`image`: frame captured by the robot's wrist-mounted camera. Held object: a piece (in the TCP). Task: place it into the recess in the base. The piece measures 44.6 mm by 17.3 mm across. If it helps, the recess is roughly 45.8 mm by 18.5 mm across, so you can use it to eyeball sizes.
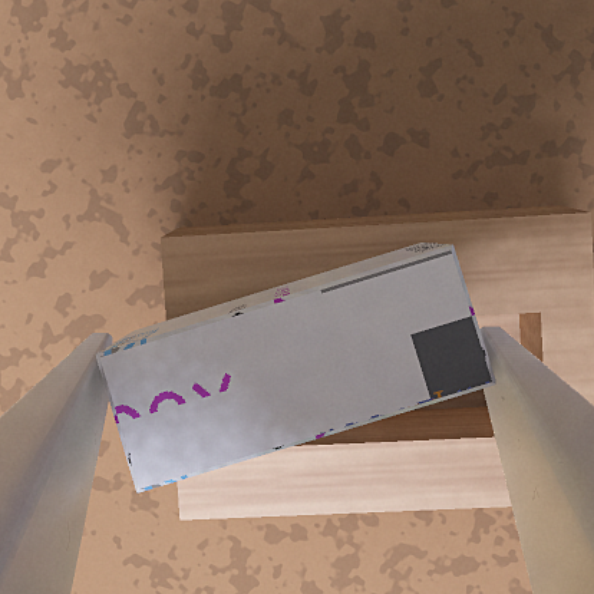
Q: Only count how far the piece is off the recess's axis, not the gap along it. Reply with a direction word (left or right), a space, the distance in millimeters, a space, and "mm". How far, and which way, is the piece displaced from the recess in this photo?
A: left 14.2 mm
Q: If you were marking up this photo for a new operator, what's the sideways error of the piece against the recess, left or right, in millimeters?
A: Left, 14.2 mm
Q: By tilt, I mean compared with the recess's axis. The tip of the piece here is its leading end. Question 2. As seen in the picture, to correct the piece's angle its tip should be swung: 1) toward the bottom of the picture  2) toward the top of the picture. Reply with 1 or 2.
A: 2
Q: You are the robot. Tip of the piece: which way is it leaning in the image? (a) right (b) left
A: b
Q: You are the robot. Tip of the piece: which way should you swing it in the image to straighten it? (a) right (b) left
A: a
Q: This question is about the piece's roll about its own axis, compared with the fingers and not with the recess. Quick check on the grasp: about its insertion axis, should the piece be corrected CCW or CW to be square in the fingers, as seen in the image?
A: CW
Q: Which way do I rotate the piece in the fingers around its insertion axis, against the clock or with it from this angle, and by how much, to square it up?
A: With the clock, 16°
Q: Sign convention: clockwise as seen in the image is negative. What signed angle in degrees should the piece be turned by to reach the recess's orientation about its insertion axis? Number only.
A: -14
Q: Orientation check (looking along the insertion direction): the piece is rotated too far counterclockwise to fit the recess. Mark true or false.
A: True
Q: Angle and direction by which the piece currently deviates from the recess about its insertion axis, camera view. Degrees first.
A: 14° counterclockwise
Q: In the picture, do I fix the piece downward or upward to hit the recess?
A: Fix it downward in the picture.
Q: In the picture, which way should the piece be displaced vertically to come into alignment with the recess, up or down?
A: Down
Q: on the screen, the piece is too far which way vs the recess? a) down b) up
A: b
